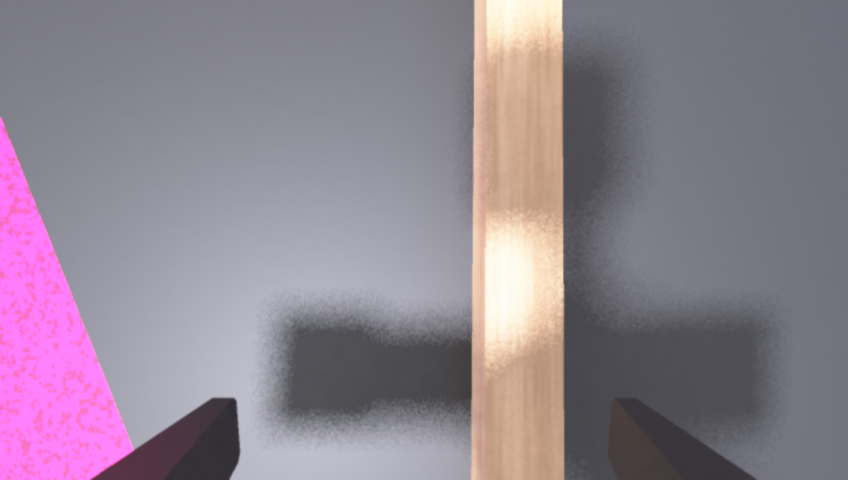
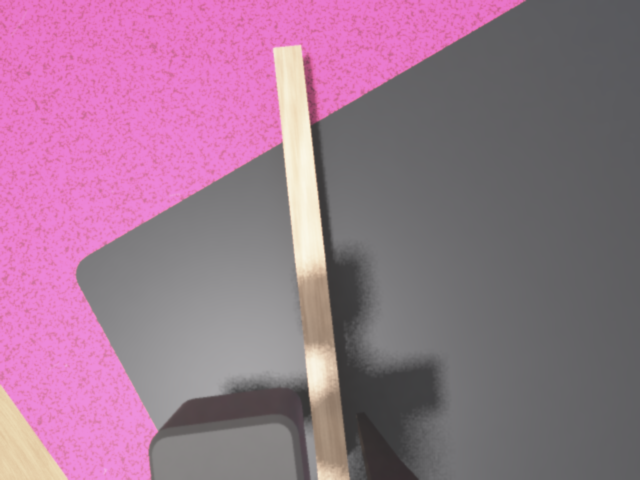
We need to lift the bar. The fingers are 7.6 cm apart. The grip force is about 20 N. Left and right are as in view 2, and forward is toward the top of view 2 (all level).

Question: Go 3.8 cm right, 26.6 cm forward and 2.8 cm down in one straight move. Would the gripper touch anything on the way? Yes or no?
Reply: Yes
